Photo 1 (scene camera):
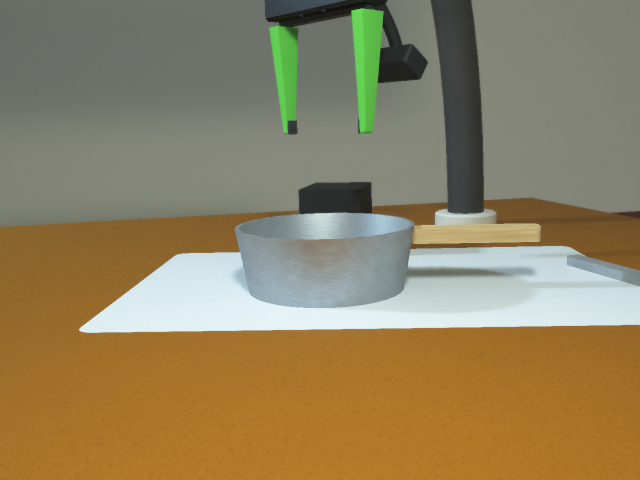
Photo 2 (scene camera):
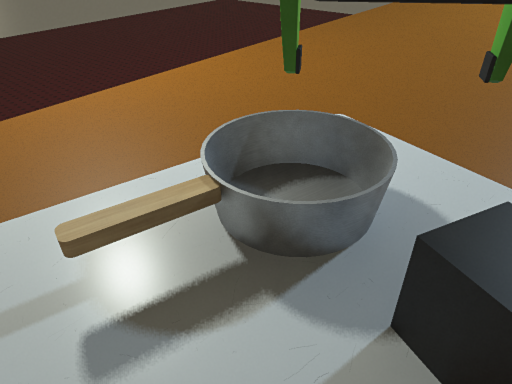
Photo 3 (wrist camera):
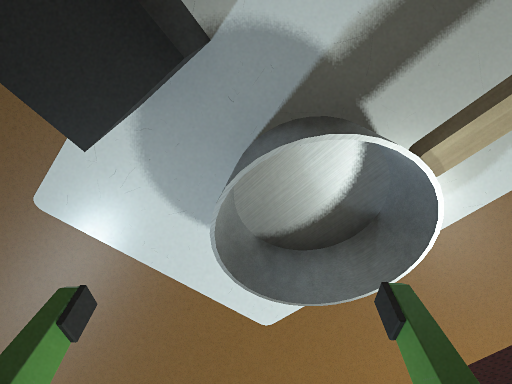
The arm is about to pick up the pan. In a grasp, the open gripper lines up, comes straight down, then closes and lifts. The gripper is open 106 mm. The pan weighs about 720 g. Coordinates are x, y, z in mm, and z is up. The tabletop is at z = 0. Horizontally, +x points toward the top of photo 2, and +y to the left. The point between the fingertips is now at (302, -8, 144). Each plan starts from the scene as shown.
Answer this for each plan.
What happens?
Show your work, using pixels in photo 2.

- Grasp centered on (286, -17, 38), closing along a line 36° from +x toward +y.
Open fingertips: (328, 193) and (446, 269)
Their height above the table: 38 mm
Way in: a finger hits the box at (463, 225).
Answer: A finger hits the box on the way in.

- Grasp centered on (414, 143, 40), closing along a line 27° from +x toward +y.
Open fingertips: (171, 125) and (205, 169)
Their height above the table: 40 mm
Way in: a finger hits the pan at (205, 148).
Answer: A finger hits the pan on the way in.
